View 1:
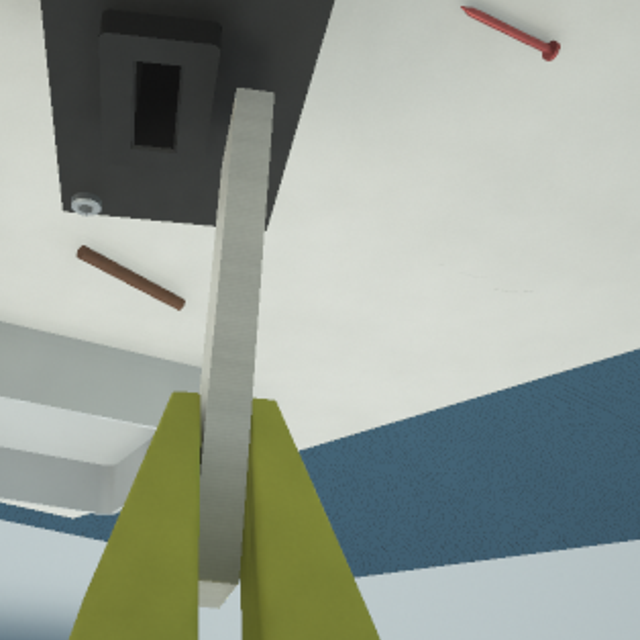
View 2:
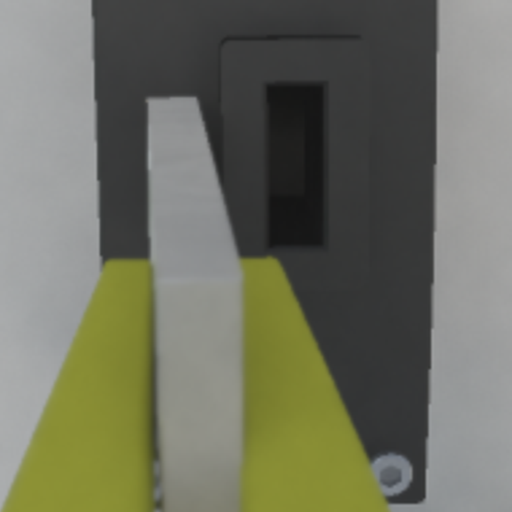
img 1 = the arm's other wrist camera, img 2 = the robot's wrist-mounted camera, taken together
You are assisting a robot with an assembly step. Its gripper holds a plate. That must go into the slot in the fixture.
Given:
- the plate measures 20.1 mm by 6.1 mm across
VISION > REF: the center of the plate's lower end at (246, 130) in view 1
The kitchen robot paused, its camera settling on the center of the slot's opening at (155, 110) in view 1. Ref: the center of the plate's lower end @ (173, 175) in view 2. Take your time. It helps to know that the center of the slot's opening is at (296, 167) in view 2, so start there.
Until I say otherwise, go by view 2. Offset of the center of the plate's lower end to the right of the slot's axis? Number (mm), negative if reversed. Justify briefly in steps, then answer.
Tip at (173, 175), slot at (296, 167)
Gap along the axis ≈ 2.4 mm
Pushed straight in, it lands at (173, 172)
Its miss has a component of 123.1 px left
Scale that way ≈ 7.83 px/mm
Offset = 123.1 / 7.83 = 15.7 mm
Answer: -15.7

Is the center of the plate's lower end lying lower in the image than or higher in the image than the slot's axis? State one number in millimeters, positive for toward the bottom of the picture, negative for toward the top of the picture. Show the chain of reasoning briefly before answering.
Tip at (173, 175), slot at (296, 167)
Gap along the axis ≈ 2.4 mm
Pushed straight in, it lands at (173, 172)
Its miss has a component of 5.2 px toward the bottom of the picture
Scale that way ≈ 7.68 px/mm
Offset = 5.2 / 7.68 = 0.7 mm
Answer: 0.7

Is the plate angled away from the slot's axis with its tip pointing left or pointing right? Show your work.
Tip at (173, 175)
50 mm back along its center line: (187, 294)
If it were straight, that would be at (167, 285)
The difference has a component of 19.6 px right
At about 10.91 px/mm, that's 19.6 / 10.91 = 1.8 mm
Its tail end leans asin(1.8 / 50) = 2° that way, so its tip points left
Answer: left

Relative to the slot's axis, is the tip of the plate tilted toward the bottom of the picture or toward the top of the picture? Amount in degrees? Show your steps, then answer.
Tip at (173, 175)
50 mm back along its center line: (187, 294)
If it were straight, that would be at (167, 285)
The difference has a component of 8.6 px toward the bottom of the picture
At about 10.48 px/mm, that's 8.6 / 10.48 = 0.8 mm
Its tail end leans asin(0.8 / 50) = 1° that way, so its tip points toward the top of the picture
Answer: 1° up
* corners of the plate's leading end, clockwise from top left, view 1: (237, 86), (274, 91), (255, 169), (222, 164)
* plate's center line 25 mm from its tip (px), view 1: (235, 255)
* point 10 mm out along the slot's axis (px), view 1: (151, 158)
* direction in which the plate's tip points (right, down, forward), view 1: [0.09, -0.91, 0.40]
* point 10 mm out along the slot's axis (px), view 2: (302, 183)
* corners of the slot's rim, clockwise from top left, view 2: (267, 85), (324, 85), (324, 247), (268, 248)
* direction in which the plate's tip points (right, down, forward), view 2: [-0.02, -0.26, 0.96]
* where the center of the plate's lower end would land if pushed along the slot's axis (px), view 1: (247, 119)

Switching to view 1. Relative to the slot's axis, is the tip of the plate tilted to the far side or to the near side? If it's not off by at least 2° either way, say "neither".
neither

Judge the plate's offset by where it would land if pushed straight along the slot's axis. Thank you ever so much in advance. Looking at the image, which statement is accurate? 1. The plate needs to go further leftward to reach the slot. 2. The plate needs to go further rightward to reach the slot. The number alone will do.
1
